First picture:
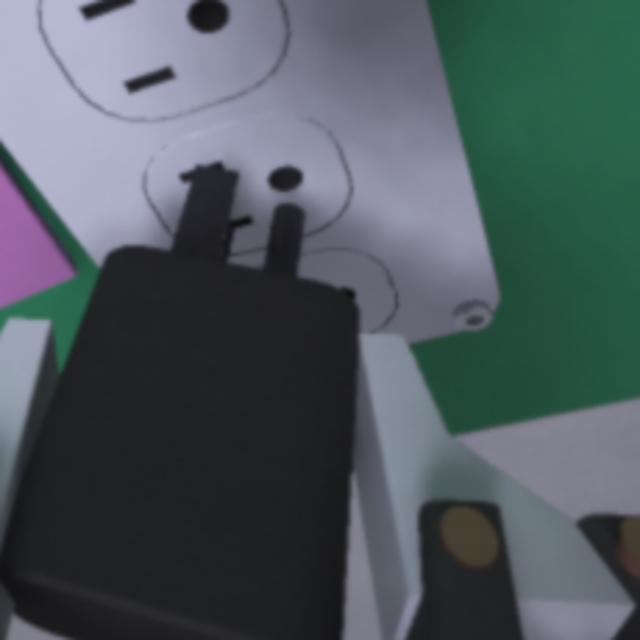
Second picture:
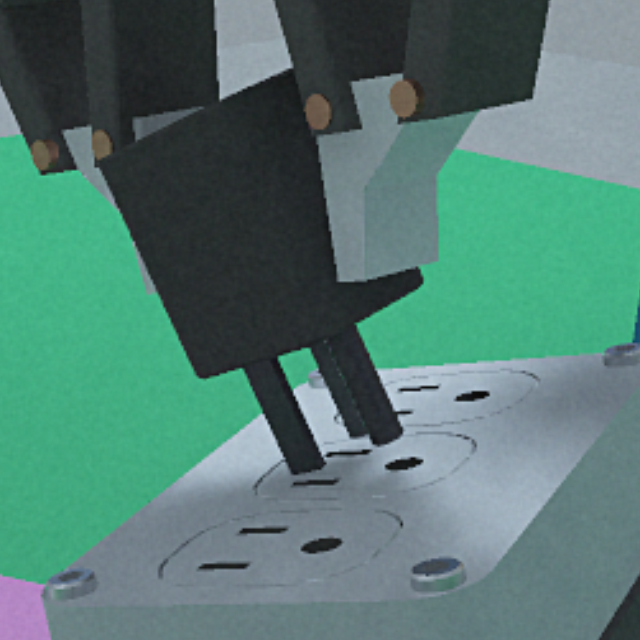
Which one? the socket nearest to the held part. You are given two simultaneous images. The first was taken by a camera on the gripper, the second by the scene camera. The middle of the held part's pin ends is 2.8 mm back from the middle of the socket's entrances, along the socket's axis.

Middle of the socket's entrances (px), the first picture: (248, 190)
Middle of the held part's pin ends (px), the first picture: (250, 203)
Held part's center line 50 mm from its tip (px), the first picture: (163, 617)
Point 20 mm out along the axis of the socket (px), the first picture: (262, 304)
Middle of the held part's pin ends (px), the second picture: (362, 447)
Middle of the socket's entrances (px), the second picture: (365, 466)
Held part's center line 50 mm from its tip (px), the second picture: (214, 122)
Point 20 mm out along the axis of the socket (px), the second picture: (340, 330)
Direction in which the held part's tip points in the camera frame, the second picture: [0.42, 0.90, 0.14]
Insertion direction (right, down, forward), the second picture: [0.19, 0.94, 0.28]
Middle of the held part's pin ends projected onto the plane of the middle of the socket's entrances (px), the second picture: (365, 465)
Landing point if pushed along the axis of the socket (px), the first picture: (249, 189)
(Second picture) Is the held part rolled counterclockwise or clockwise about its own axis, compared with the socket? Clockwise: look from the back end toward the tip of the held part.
Clockwise
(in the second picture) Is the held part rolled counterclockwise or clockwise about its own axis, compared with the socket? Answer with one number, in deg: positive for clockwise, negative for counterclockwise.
23.1
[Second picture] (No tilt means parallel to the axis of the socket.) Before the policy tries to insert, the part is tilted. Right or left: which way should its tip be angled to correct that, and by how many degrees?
Left, 14.0 degrees
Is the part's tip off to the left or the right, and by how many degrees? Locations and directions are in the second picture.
The right, 14.0°
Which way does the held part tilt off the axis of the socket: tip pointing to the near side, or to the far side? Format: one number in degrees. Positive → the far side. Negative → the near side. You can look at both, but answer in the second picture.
-6.7
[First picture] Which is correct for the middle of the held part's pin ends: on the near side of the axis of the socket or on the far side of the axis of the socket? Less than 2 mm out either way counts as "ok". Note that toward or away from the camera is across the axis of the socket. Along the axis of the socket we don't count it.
ok
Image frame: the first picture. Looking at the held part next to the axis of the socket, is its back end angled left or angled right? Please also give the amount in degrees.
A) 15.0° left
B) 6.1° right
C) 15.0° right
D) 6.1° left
A
